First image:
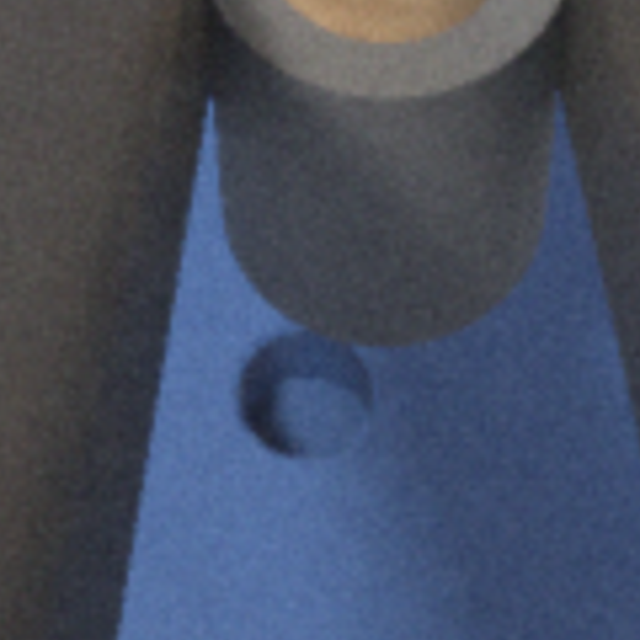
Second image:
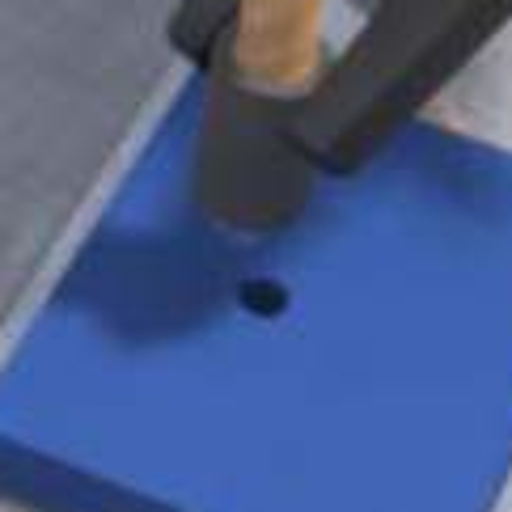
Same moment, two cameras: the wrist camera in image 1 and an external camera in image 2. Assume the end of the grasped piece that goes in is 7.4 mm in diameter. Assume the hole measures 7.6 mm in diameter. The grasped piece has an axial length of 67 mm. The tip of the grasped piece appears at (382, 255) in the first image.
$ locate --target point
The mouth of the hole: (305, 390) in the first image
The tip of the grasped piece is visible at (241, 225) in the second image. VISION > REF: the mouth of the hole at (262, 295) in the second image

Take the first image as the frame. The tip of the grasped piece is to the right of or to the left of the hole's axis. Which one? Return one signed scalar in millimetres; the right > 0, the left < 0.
4
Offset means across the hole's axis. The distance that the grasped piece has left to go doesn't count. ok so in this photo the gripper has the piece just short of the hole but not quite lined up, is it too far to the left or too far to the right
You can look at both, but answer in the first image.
too far to the right
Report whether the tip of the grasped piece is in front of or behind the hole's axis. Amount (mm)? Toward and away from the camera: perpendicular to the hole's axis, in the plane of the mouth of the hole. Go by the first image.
Behind, 2 mm
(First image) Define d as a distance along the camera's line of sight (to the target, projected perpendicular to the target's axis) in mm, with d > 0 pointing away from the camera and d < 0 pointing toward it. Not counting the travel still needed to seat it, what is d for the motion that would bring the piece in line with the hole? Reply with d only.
-2
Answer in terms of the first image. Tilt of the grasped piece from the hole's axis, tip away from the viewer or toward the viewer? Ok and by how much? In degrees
0 degrees
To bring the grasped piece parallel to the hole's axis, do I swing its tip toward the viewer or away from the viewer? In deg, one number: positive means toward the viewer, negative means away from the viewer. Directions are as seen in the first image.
0
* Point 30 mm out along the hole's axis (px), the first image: (296, 135)
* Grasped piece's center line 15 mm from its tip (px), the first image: (384, 120)
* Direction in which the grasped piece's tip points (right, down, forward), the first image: [0.00, 0.60, 0.80]
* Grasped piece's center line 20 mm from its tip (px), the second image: (261, 122)
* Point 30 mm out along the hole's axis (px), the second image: (293, 142)
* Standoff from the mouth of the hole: 12 mm
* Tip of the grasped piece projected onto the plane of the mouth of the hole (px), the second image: (229, 285)
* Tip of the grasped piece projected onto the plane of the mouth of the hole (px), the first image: (381, 348)
